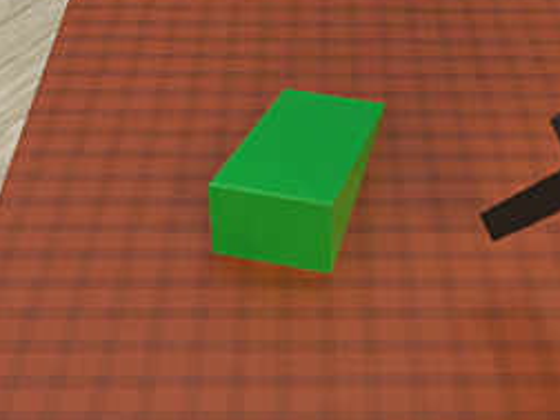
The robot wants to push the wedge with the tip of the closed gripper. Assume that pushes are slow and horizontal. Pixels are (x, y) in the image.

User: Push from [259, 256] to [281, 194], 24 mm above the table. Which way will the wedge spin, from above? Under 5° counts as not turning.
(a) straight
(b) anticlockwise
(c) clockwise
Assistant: a
